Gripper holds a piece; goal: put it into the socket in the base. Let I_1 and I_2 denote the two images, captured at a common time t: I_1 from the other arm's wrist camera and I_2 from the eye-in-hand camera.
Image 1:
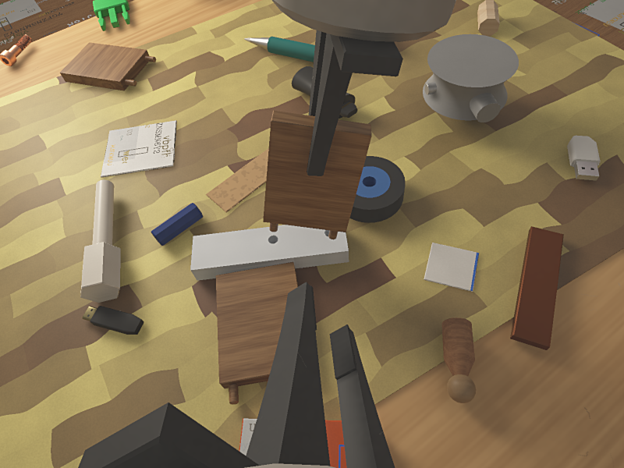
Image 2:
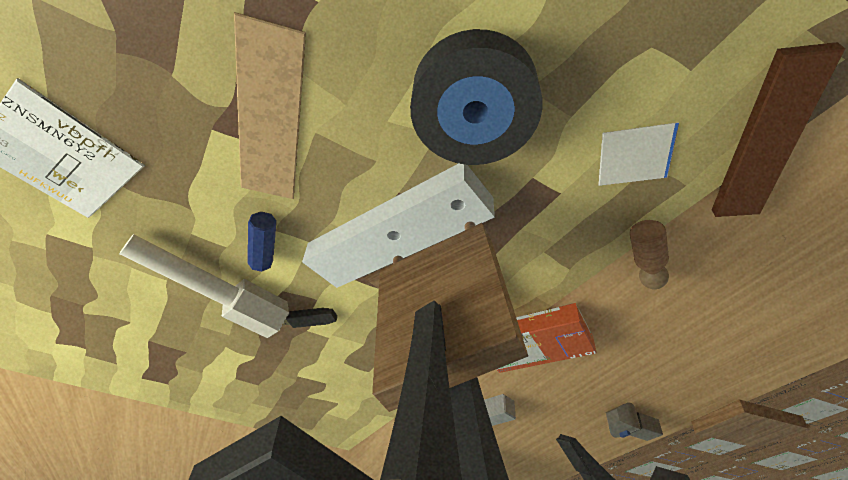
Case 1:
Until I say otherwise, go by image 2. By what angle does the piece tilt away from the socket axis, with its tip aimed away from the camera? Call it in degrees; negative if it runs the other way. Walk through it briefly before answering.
If it were straight, the piece would be seen about 47° from end-on
It's seen about 32° from end-on
Its tail end leans 47 - 32 = 15° towards the camera, so its tip points away from the camera
Answer: 15

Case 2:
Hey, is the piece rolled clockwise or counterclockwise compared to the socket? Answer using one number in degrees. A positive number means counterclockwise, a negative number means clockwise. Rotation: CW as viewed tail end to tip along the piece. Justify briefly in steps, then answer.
Across its tip, its midline runs from x=393, y=261 to x=474, y=223
Matched to the socket, that would run from x=397, y=265 to x=471, y=218
So it's rolled about 8° clockwise
Answer: -8

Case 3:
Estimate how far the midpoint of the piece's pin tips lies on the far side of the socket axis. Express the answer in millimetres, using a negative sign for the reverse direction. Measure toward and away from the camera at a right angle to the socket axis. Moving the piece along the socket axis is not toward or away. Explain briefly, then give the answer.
Image 2: tip at x=433, y=242, socket at x=424, y=221
Image 1: tip at x=303, y=233, socket at x=301, y=236
Let g be the gap along the axis, d the offset away from image 2's camera, and s the offset to the right in image 2
s ≈ 4.3 mm
In image 2 it looks 8.8 mm out along the axis: 0.7 g + 0.71 d - 0.01 s = 8.8
In image 1 it looks 1.2 mm out along the axis: 0.57 g - 0.61 d - 0.55 s = 1.2
Solving: g = 9.5 mm, d = 3.1 mm
Answer: 3.1

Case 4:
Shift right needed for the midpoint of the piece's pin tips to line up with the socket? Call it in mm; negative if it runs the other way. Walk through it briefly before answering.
Tip at x=433, y=242, socket at x=424, y=221
Gap along the axis ≈ 9.5 mm
Pushed straight in, it lands at x=434, y=226
Its miss has a component of 10.1 px right
Scale that way ≈ 2.31 px/mm
Offset = 10.1 / 2.31 = 4.4 mm
Answer: -4.4

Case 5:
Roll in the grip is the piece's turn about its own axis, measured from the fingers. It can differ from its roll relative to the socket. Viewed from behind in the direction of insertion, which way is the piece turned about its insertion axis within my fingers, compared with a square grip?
Clockwise

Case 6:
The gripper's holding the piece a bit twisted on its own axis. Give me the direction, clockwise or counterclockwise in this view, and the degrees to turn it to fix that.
Counterclockwise, 8°

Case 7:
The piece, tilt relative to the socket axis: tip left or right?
Left
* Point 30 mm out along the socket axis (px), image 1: x=295, y=204
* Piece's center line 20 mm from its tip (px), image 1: x=307, y=207
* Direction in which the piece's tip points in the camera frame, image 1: [-0.13, 0.70, 0.70]
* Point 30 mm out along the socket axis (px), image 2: x=420, y=275
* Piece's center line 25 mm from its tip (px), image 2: x=437, y=278
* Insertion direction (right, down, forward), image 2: [0.04, -0.73, 0.68]
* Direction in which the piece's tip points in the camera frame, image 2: [-0.06, -0.52, 0.85]
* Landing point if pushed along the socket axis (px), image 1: x=304, y=242

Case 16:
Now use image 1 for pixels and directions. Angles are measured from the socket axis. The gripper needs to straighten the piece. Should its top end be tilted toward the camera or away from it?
toward

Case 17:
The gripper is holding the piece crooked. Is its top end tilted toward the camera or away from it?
away
